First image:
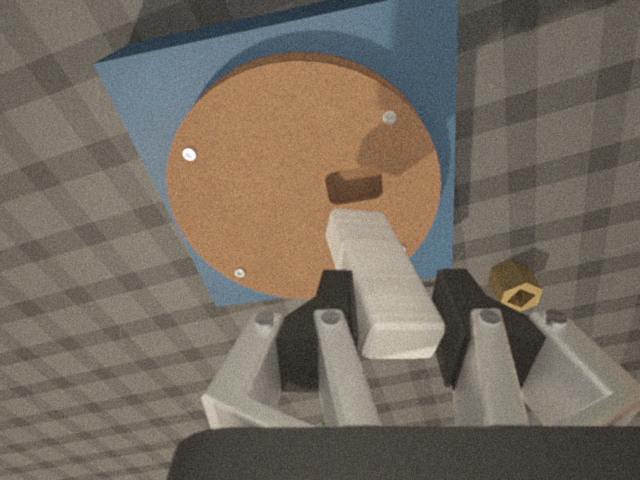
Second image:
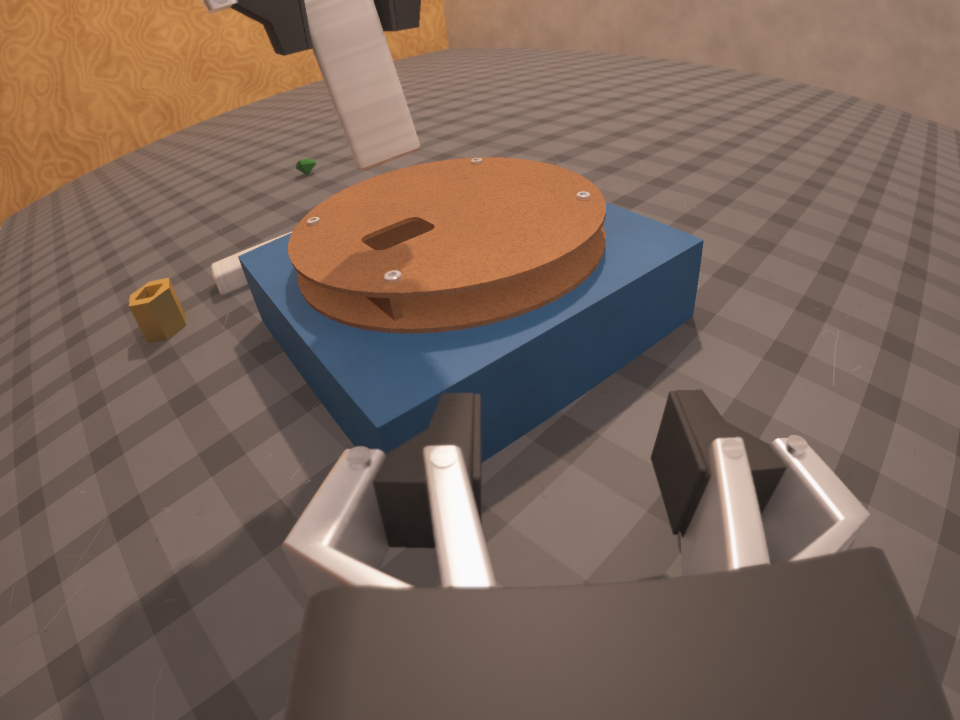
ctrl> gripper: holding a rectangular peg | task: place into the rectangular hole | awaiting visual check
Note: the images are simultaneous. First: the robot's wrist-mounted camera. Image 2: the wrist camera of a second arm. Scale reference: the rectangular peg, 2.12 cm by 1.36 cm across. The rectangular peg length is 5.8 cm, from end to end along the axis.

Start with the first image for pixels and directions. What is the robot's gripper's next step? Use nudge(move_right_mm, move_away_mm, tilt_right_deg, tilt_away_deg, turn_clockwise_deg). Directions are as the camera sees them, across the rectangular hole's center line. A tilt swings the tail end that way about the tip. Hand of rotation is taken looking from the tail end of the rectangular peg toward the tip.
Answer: nudge(2.0, 0.0, -9, 1, -22)
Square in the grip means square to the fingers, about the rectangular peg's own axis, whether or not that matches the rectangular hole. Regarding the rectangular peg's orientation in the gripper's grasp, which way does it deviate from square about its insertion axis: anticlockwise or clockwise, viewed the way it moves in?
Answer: Clockwise
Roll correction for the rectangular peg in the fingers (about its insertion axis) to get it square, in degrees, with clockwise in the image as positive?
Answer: -11°
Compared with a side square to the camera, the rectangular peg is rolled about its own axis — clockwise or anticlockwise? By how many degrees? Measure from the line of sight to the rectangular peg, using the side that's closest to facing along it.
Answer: 33 degrees clockwise
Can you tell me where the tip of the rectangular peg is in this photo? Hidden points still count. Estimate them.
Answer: (354, 224)
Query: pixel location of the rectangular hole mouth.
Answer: (354, 186)
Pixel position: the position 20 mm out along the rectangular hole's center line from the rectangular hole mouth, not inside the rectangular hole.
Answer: (357, 211)
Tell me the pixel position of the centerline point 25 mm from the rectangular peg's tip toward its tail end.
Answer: (371, 265)
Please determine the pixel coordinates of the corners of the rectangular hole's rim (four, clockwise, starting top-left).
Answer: (323, 173), (380, 164), (384, 197), (330, 206)
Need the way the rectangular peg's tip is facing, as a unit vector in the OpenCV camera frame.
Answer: [-0.16, -0.58, 0.80]
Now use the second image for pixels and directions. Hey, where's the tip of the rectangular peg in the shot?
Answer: (388, 155)
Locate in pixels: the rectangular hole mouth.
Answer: (397, 232)
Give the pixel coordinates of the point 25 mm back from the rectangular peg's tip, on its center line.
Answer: (363, 86)
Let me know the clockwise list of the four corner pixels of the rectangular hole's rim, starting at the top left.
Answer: (357, 238), (414, 215), (439, 227), (378, 252)
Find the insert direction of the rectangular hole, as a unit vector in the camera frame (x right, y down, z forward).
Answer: [0.10, 0.77, 0.63]
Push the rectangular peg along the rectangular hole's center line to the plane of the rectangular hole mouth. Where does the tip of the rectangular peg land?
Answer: (402, 230)
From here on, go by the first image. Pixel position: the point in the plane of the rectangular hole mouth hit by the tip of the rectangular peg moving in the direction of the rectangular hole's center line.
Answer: (349, 186)
